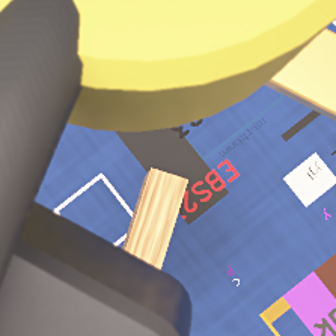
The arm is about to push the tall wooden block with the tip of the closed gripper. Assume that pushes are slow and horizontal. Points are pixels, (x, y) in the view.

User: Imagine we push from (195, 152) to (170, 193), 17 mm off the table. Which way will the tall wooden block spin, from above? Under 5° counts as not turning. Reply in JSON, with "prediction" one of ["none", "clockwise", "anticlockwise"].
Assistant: {"prediction": "none"}
